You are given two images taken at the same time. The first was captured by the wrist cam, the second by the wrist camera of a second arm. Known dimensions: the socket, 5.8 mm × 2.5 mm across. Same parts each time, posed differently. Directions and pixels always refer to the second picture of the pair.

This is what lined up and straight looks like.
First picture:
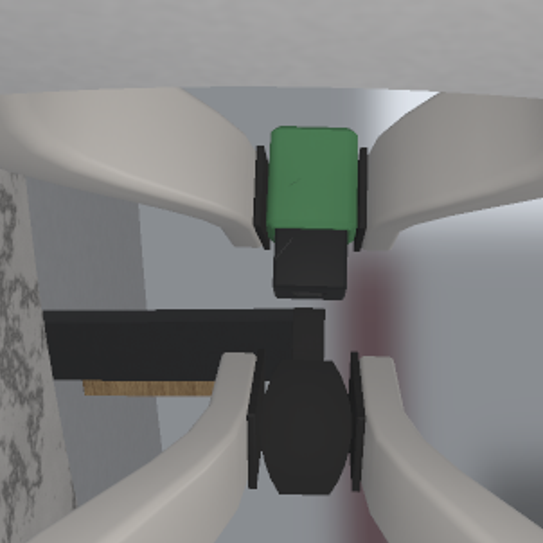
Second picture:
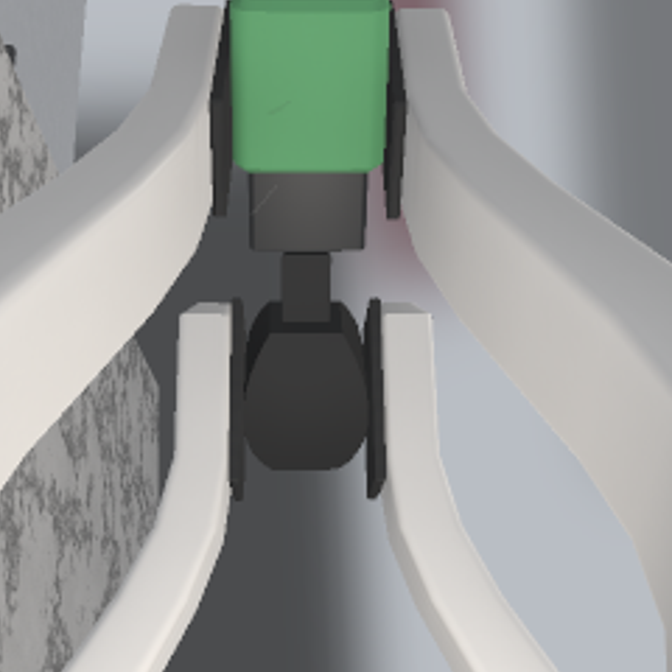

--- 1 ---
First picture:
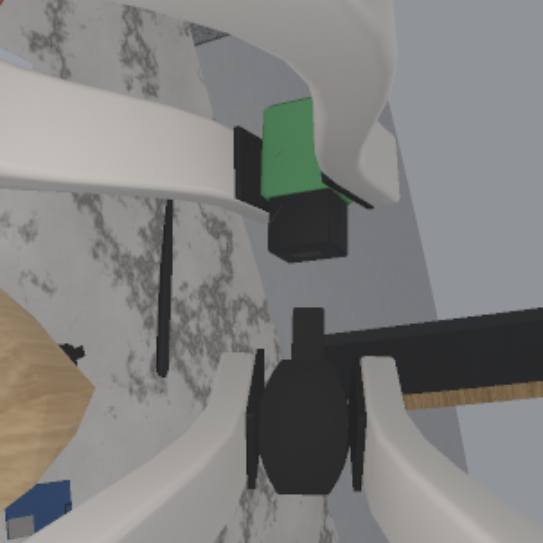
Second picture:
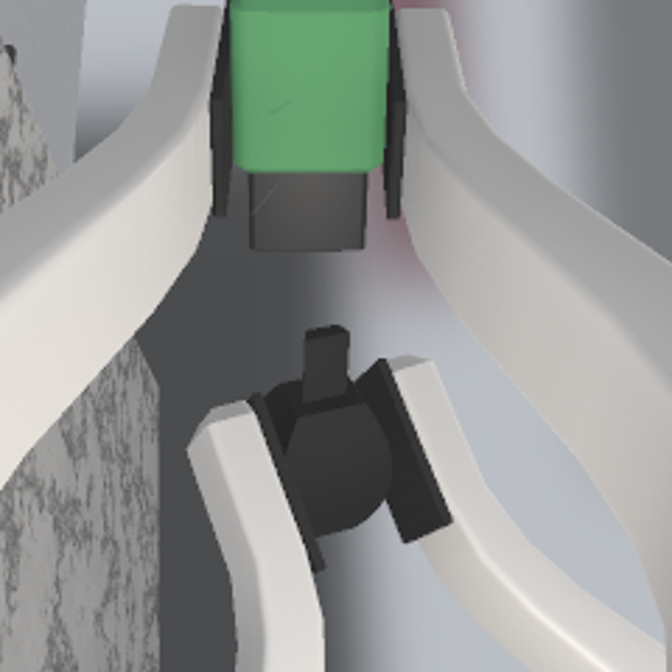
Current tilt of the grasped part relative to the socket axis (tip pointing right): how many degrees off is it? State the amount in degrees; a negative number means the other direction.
1
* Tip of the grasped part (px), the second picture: (325, 331)
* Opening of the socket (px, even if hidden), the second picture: (306, 231)
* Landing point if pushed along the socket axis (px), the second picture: (326, 250)

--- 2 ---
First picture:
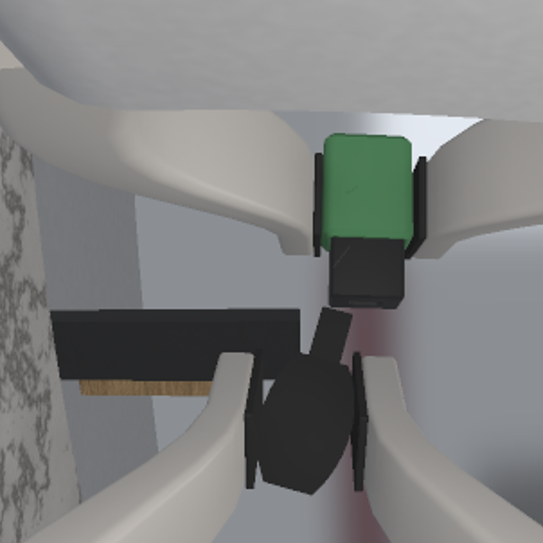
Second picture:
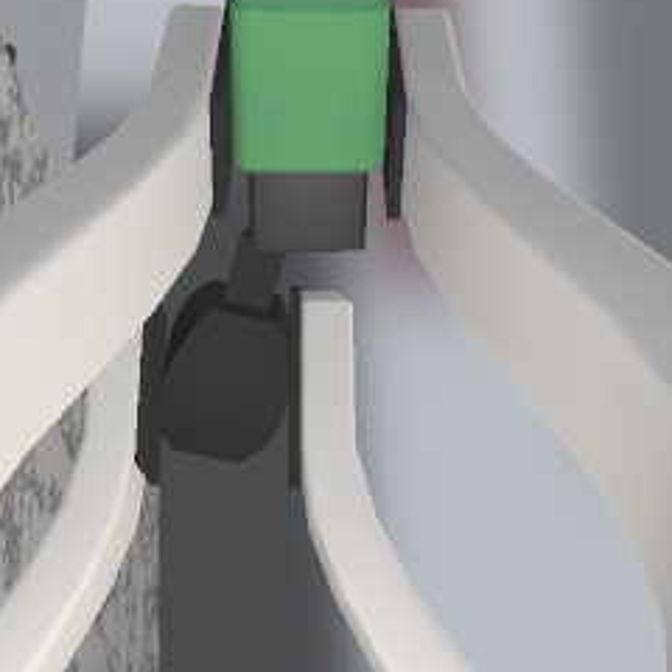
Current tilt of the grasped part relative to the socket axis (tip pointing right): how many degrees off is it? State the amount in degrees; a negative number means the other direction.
14
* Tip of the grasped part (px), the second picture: (264, 234)
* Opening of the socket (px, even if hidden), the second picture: (306, 231)
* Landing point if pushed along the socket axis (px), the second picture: (264, 225)

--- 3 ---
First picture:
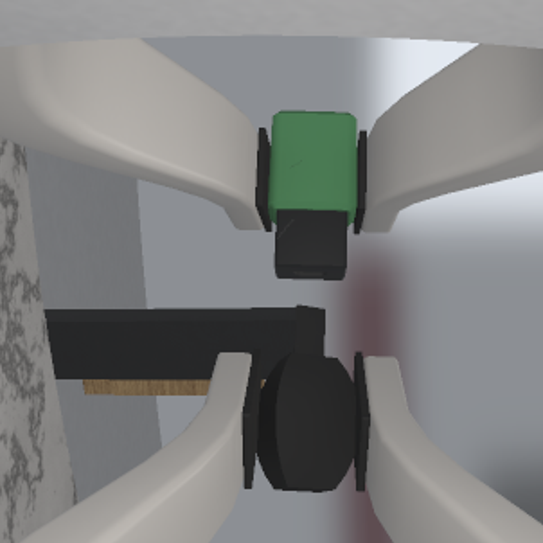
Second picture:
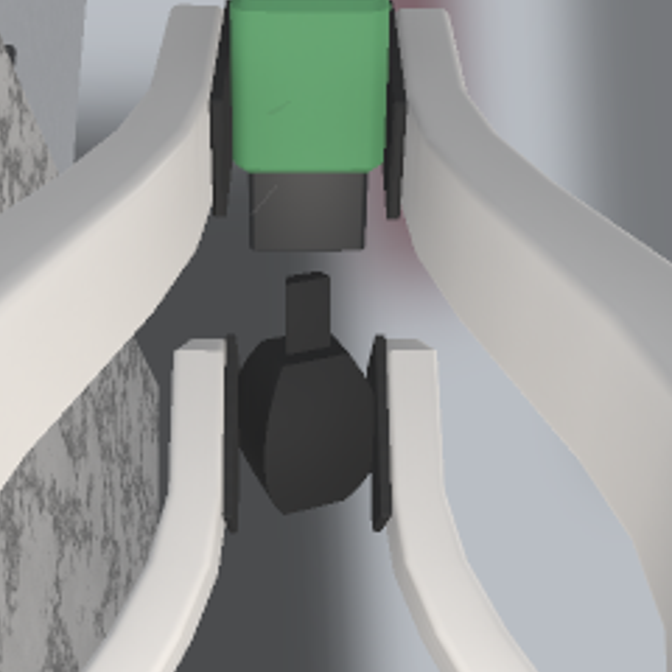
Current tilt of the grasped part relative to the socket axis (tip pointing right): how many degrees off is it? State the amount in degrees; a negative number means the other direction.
0
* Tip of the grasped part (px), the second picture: (305, 276)
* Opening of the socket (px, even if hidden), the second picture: (306, 231)
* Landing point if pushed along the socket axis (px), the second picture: (306, 231)
